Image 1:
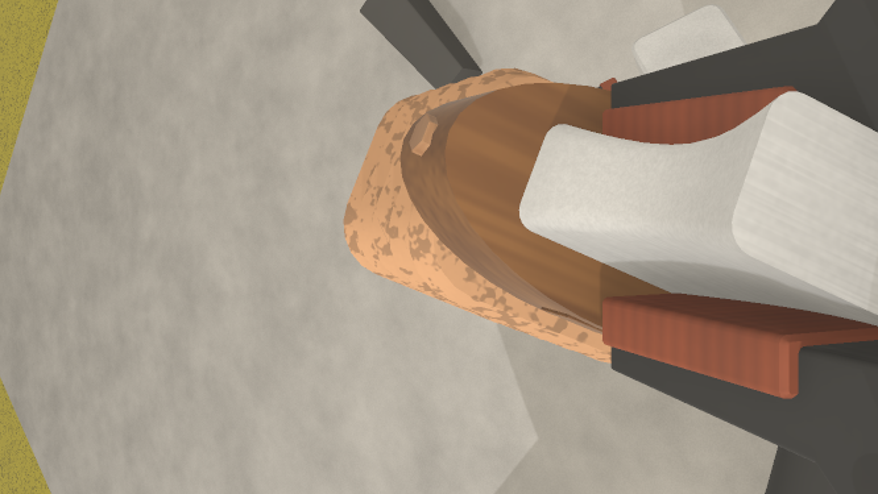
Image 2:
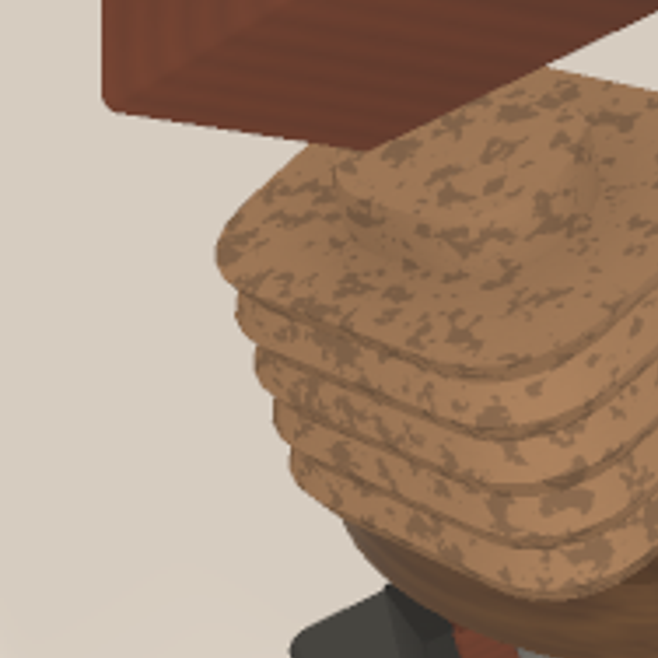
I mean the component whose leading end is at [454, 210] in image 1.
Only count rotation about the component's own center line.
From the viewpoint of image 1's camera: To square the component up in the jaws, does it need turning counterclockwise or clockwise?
counterclockwise
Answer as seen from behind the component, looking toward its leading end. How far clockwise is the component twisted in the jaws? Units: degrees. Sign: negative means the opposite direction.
23
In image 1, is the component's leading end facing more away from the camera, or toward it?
away
